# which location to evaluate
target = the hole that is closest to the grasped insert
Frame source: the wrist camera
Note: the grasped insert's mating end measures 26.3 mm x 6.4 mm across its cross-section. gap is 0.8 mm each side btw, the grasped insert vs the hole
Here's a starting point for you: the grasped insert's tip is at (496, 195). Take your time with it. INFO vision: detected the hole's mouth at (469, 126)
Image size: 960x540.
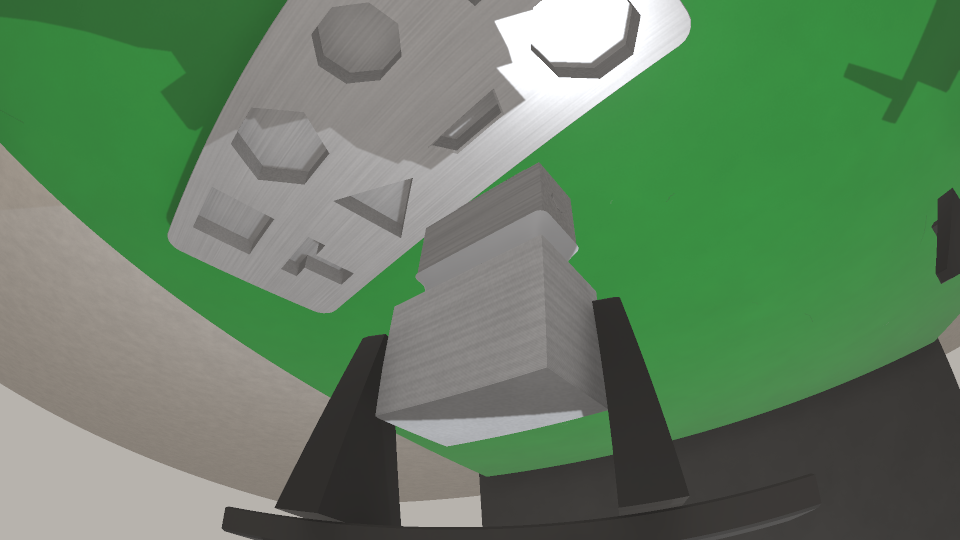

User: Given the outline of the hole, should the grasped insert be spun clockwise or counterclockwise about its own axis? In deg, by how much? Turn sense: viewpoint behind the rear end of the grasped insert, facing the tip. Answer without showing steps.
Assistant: counterclockwise, 6°

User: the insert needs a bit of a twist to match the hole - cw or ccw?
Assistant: ccw

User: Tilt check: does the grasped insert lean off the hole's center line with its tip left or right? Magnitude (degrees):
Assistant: right, 6°

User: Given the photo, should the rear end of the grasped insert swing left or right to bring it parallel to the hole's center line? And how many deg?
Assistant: right, 6°

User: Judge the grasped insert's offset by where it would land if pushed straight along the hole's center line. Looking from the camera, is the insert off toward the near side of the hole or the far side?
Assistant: Far side

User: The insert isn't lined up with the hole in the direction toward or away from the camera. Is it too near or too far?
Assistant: Too far

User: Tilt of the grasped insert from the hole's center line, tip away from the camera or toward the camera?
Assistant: away
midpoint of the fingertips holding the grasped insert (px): (485, 323)
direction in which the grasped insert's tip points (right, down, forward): [0.05, -0.77, 0.64]
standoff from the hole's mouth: 27 mm
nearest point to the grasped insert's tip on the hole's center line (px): (473, 180)
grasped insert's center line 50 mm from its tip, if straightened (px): (513, 347)
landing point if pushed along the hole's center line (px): (489, 141)
